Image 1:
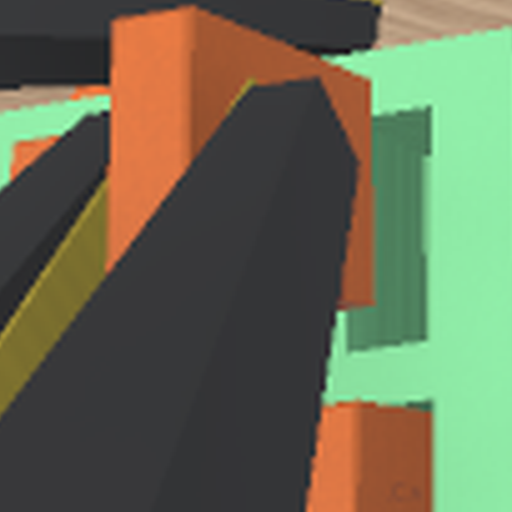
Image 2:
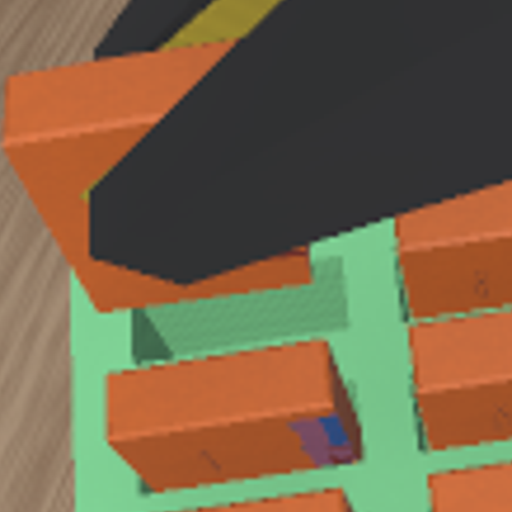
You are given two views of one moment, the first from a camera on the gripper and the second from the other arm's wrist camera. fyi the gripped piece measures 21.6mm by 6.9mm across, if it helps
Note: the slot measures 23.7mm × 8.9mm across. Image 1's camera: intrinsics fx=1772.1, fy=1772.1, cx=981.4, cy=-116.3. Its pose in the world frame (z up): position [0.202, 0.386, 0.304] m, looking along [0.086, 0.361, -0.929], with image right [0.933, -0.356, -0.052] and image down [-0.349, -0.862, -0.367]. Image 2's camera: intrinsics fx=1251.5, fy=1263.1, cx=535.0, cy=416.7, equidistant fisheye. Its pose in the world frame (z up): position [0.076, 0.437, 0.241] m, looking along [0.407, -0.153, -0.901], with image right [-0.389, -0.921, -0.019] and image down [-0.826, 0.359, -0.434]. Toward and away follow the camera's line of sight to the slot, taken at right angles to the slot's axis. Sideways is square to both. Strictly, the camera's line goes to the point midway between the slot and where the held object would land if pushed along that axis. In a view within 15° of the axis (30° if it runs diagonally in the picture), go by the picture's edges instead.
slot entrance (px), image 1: [389, 226]
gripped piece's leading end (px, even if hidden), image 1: [340, 196]
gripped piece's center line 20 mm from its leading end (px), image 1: [225, 165]
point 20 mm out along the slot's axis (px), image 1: [288, 188]
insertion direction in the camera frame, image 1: [0.15, 0.35, 0.92]
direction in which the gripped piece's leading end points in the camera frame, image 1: [0.15, 0.30, 0.94]
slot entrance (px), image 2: [237, 309]
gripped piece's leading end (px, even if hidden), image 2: [203, 269]
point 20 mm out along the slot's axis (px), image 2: [190, 217]
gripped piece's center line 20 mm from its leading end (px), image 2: [161, 162]
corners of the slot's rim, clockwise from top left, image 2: [130, 290], [342, 254], [349, 330], [132, 365]
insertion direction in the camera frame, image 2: [0.00, 0.35, 0.94]
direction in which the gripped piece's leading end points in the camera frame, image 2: [-0.06, 0.35, 0.94]
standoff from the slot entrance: 10.0 mm
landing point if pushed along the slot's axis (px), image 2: [226, 312]
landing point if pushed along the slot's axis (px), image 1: [388, 215]

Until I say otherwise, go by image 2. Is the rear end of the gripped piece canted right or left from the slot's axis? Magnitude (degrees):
3° right

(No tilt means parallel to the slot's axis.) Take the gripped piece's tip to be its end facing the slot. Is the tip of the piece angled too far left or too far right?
Too far left

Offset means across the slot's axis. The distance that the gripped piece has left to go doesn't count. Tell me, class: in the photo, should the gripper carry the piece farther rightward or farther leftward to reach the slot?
It should carry it farther rightward.
